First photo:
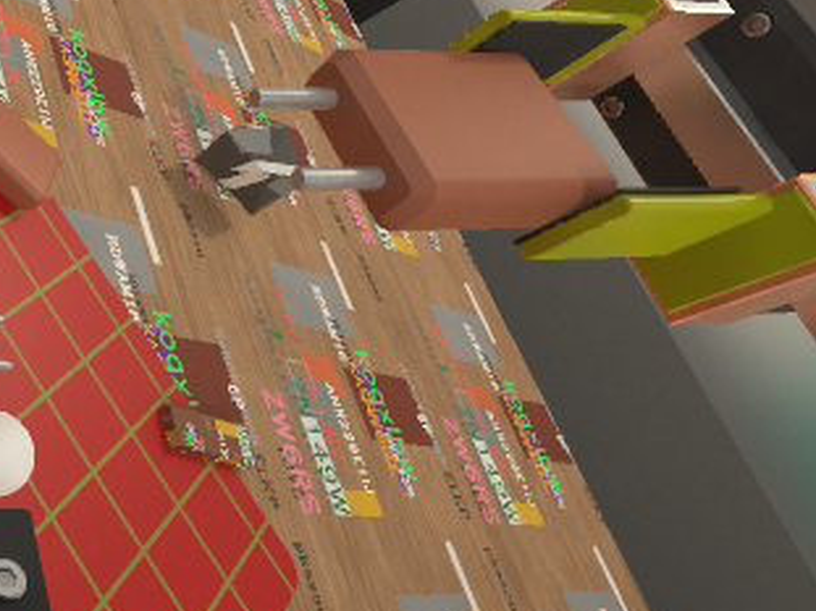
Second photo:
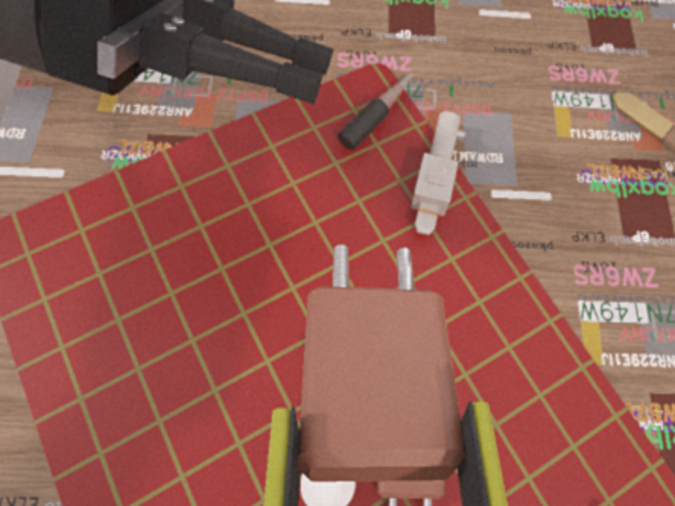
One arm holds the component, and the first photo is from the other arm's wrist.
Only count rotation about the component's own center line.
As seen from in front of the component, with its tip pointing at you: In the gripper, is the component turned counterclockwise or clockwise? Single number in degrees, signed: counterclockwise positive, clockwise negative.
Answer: 5
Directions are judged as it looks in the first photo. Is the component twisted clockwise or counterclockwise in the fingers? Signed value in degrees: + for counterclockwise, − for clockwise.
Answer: 5
